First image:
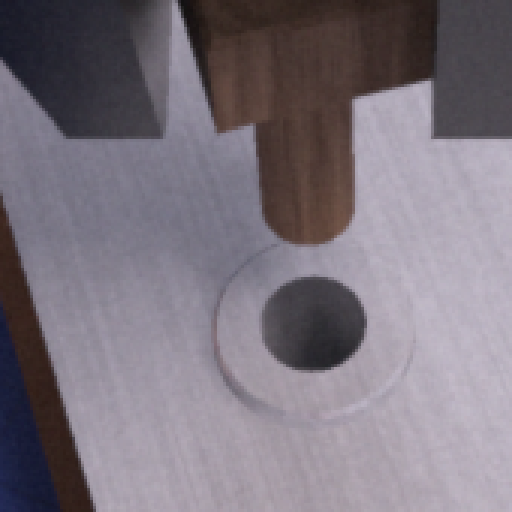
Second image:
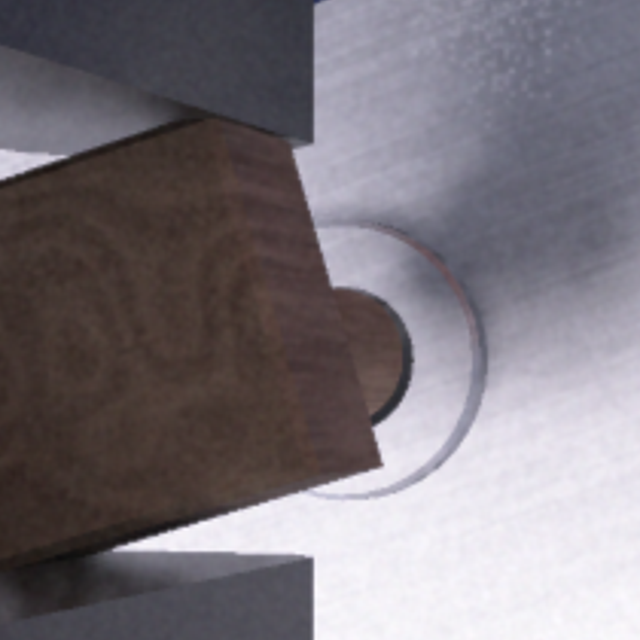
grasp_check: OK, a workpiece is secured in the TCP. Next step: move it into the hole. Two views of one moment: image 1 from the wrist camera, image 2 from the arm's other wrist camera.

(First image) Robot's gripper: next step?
Shift the workpiece 3.8 mm toward the viewer. Then slide it straight in.
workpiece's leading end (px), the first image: [308, 204]
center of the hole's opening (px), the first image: [313, 323]
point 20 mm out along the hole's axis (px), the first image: [305, 208]
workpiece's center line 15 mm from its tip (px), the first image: [302, 104]
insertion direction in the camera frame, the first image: [0.00, 0.55, 0.83]
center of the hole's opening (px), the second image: [342, 360]
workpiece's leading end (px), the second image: [336, 356]
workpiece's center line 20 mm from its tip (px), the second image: [221, 351]
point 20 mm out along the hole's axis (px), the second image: [235, 356]
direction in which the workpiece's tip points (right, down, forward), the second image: [0.19, 0.00, 0.98]
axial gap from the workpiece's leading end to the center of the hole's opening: 13.8 mm
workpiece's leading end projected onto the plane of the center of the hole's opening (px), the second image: [401, 359]
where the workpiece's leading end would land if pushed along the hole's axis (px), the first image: [313, 283]

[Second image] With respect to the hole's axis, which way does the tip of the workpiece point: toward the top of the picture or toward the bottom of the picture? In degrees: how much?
0 degrees
